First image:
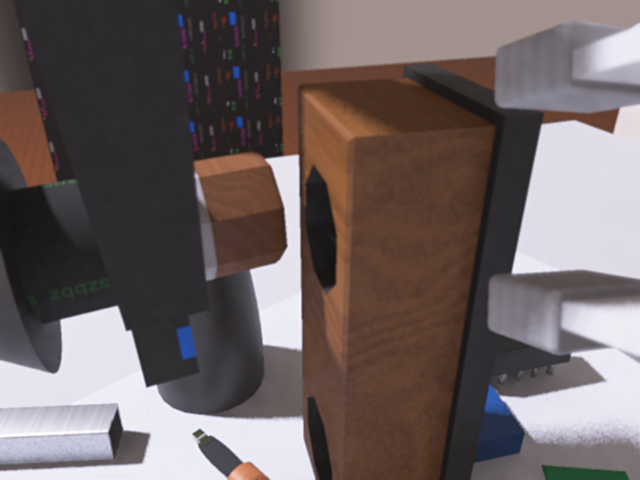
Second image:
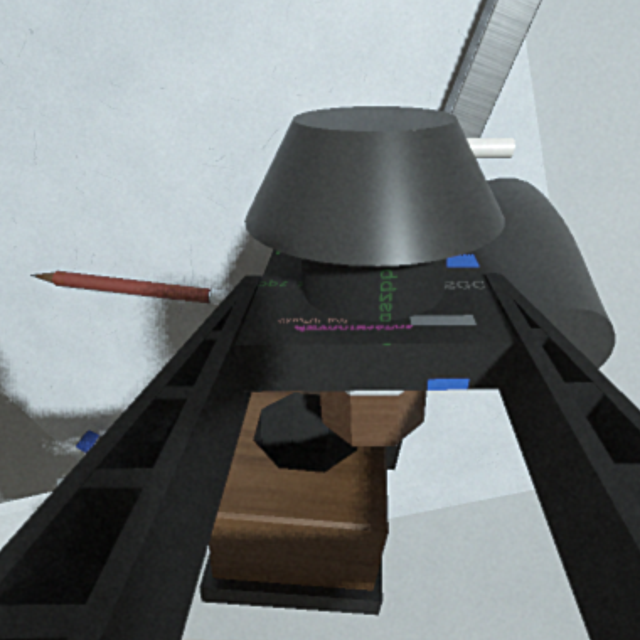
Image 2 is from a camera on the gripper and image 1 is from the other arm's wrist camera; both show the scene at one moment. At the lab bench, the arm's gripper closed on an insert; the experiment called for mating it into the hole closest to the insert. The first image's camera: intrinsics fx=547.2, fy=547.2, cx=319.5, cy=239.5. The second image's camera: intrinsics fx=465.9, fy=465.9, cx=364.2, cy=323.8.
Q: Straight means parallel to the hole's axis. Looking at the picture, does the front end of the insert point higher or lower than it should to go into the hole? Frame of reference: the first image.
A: higher

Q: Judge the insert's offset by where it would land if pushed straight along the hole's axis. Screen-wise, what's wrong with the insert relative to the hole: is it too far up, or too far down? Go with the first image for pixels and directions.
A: It's too far up on the screen.

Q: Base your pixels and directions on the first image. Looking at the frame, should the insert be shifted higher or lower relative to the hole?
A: Lower

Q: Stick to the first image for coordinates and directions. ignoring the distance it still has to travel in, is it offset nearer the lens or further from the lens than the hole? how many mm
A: further from the lens, 17 mm

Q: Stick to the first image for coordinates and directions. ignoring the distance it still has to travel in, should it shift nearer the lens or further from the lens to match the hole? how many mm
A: nearer the lens, 17 mm

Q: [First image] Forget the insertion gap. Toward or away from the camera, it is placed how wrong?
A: Too far away from the camera

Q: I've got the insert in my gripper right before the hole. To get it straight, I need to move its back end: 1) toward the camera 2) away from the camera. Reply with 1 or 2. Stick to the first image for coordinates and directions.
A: 2

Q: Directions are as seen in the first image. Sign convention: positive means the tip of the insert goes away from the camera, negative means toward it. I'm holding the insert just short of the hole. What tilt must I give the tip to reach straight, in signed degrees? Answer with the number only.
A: -6
